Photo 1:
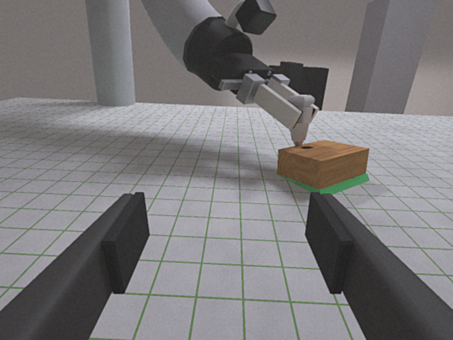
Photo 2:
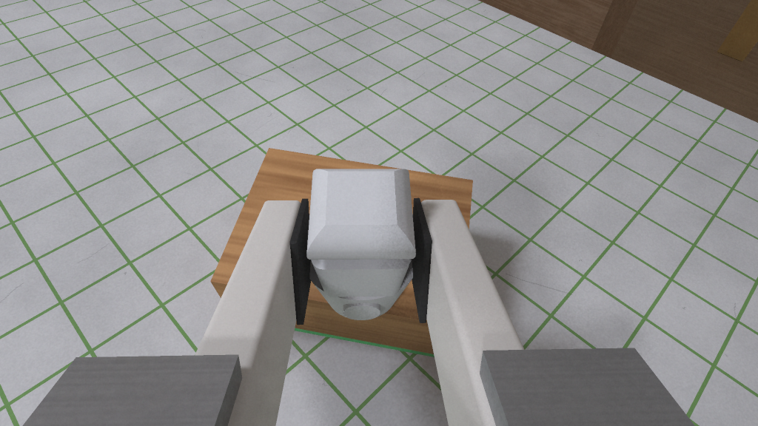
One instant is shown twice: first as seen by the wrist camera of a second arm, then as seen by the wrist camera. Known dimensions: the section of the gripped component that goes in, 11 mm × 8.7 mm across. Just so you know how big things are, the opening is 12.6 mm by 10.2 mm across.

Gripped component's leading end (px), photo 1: (298, 145)
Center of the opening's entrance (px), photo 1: (307, 147)
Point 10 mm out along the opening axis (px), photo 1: (307, 137)
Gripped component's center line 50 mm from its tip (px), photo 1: (301, 96)
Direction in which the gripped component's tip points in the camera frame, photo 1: [0.02, 0.95, 0.31]
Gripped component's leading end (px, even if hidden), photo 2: (361, 305)
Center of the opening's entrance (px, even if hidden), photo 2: (371, 267)
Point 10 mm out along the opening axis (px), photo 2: (372, 250)
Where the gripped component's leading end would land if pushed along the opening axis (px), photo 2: (361, 305)
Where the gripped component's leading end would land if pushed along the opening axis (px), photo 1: (298, 145)

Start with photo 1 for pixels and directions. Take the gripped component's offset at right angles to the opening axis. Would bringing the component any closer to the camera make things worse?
No

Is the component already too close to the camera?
No

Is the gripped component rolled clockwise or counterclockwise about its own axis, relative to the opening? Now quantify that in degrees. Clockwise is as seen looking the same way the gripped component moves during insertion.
Counterclockwise, 11.8 degrees
